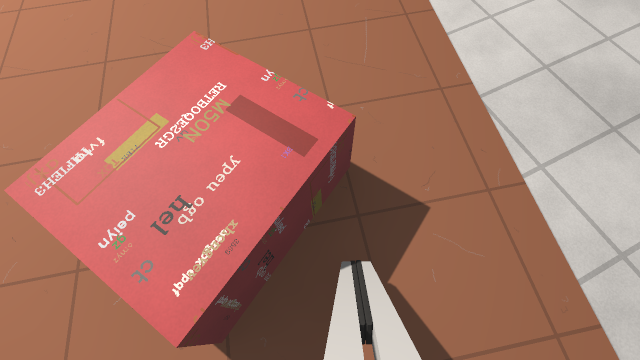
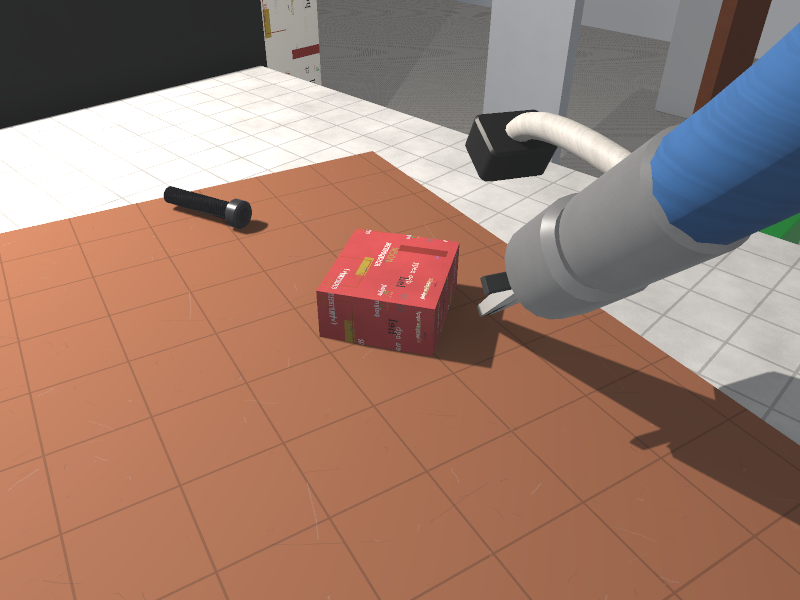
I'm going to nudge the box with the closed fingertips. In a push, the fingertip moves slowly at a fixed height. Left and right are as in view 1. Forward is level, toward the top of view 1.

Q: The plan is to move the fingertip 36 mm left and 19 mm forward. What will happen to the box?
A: It slides along with almost no turn.

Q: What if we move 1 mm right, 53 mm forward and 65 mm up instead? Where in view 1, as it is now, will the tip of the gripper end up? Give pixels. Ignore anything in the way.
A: [369, 15]

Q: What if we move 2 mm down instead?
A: [355, 269]
